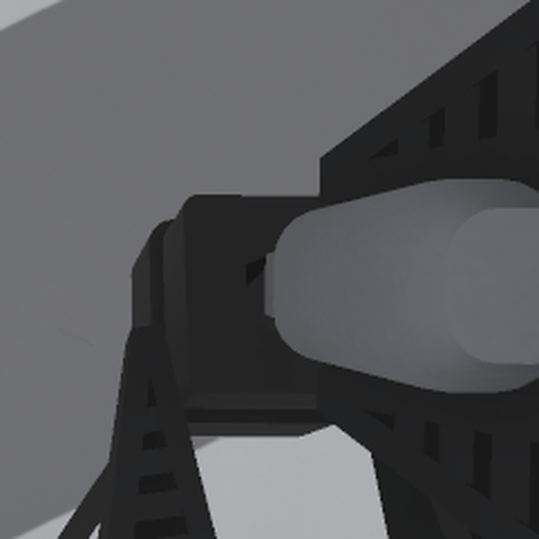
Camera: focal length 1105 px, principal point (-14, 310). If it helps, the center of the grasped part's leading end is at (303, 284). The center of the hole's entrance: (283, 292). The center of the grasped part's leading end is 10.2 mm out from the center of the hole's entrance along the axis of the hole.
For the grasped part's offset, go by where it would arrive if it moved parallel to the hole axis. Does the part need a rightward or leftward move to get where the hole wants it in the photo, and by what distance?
Rightward, 1.0 mm
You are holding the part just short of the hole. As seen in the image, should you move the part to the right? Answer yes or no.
Yes
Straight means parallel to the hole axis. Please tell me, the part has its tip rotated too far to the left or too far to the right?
Too far to the right.
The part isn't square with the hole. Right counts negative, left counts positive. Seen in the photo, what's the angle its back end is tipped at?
2°
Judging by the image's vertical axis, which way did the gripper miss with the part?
Down
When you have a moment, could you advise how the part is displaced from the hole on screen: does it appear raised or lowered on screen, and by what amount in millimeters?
Lowered, 1.7 mm
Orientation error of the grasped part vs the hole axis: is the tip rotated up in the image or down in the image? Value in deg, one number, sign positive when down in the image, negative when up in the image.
-14
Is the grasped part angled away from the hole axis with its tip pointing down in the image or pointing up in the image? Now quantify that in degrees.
up, 14°
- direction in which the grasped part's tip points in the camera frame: [0.03, -0.02, 1.00]
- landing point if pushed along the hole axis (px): (275, 308)
